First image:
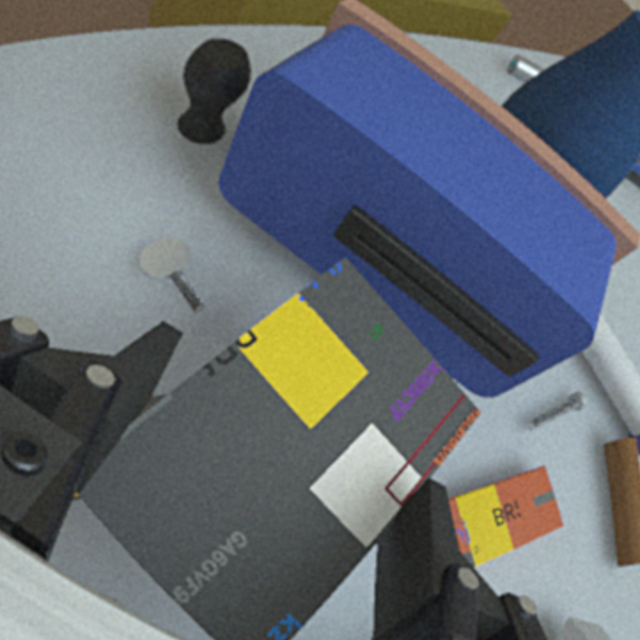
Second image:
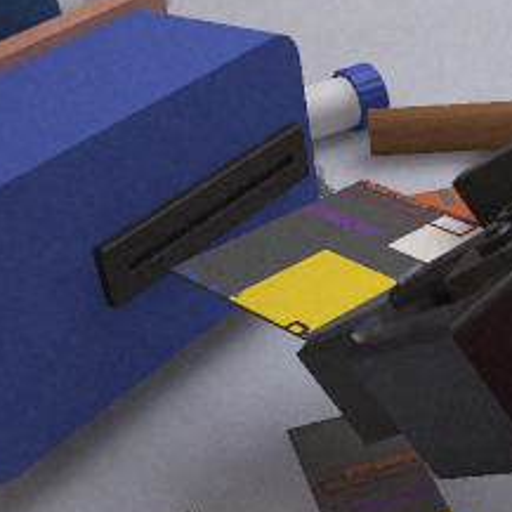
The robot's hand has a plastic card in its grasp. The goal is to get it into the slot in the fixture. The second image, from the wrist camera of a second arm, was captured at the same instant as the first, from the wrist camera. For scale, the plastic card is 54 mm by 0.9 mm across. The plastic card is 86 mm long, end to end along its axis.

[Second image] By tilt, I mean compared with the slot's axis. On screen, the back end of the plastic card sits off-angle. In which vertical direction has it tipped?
Down
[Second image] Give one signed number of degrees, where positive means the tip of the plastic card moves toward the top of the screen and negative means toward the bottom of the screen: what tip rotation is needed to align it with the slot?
-7
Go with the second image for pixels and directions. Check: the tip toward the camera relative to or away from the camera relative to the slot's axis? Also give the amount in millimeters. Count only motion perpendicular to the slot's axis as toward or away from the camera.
Toward, 0.2 mm
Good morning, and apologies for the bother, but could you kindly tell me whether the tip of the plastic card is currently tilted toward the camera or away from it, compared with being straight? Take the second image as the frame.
Away
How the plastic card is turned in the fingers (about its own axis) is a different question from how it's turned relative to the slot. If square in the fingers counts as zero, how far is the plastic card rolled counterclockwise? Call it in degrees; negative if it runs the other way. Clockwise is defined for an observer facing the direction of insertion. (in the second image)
-2
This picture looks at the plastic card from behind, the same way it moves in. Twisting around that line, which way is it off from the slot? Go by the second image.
Clockwise.
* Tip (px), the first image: [414, 336]
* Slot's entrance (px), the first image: [435, 298]
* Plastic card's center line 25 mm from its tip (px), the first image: [354, 395]
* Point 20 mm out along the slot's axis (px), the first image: [406, 349]
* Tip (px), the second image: [272, 222]
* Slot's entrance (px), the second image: [217, 209]
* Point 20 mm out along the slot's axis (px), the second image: [290, 228]
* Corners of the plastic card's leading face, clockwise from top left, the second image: [175, 265], [358, 180], [359, 184], [175, 269]
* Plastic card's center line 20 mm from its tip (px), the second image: [337, 251]
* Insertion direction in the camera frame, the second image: [-0.87, -0.27, 0.40]
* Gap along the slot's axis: 15.4 mm
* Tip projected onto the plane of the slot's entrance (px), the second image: [216, 207]
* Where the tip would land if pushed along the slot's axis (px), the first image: [436, 297]
